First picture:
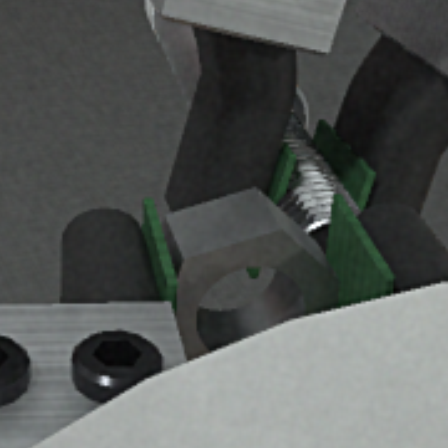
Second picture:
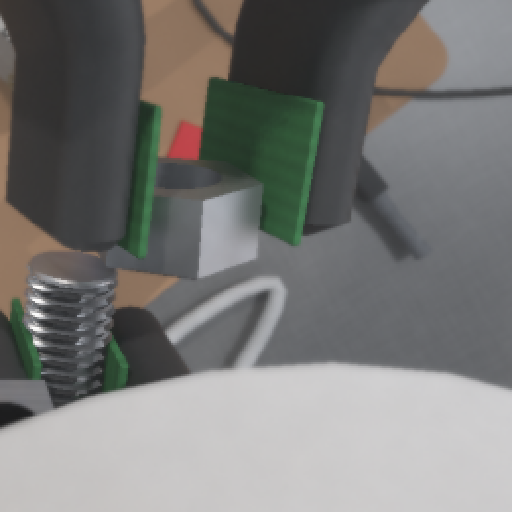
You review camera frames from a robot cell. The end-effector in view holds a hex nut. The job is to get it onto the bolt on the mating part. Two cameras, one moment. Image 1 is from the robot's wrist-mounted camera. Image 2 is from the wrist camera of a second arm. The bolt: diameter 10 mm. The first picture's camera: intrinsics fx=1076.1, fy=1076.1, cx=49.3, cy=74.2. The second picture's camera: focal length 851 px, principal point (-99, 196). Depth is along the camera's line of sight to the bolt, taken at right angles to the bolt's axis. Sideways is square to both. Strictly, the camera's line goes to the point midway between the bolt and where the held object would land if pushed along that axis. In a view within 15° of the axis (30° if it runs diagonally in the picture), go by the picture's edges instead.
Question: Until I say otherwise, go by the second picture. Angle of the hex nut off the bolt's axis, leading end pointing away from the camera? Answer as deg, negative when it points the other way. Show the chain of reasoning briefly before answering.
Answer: If it were straight, the hex nut would be seen about 71° from end-on
It's seen about 70° from end-on
Its tail end leans 71 - 70 = 1° towards the camera, so its leading end points away from the camera
Final answer: 1
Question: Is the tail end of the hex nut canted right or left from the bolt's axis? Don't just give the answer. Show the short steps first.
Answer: Leading end at (166, 249)
10 mm back along its center line: (171, 162)
If it were straight, that would be at (178, 162)
The difference has a component of 6.1 px left
At about 9.73 px/mm, that's 6.1 / 9.73 = 0.6 mm
Its tail end leans asin(0.6 / 10) = 3° that way, so its leading end points right
Final answer: Left
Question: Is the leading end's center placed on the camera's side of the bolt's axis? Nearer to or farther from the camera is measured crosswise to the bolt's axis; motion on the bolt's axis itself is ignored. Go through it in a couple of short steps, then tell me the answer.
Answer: The second picture: leading end at (166, 249), bolt at (72, 265)
The first picture: leading end at (226, 266), bolt at (334, 260)
Let g be the gap along the axis, d the offset away from the second picture's camera, and s the offset to the right in the second picture
s ≈ 9.7 mm
In the second picture it looks 2.9 mm out along the axis: 0.94 g + 0.35 d - 0.02 s = 2.9
In the first picture it looks -9.6 mm across the axis (right is positive): -0.89 d - 0.46 s = -9.6
Solving: g = 1.1 mm, d = 5.8 mm
Final answer: No
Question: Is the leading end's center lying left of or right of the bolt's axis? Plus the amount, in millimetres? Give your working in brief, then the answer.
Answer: Leading end at (166, 249), bolt at (72, 265)
Gap along the axis ≈ 1.1 mm
Pushed straight on, it lands at (165, 258)
Its miss has a component of 91.6 px right
Scale that way ≈ 9.42 px/mm
Offset = 91.6 / 9.42 = 9.7 mm
Final answer: Right, 9.7 mm
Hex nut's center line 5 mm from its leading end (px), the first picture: (240, 294)
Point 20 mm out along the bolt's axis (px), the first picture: (404, 382)
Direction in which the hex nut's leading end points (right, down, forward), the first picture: [-0.11, -0.37, 0.92]
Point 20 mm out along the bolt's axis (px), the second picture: (90, 80)
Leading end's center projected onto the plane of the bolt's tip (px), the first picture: (224, 261)
